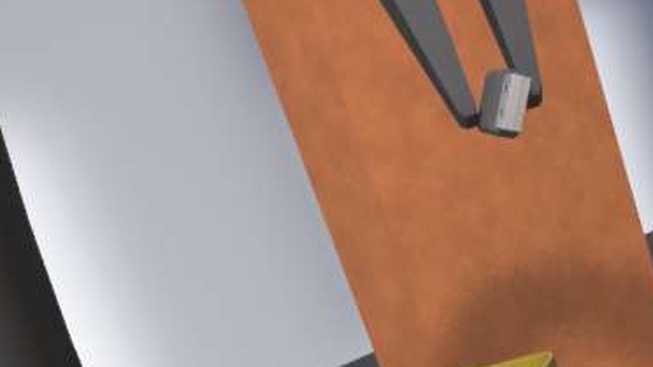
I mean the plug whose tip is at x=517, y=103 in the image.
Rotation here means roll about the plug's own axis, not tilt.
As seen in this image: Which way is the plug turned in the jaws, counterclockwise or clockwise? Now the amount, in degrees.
Clockwise, 29°
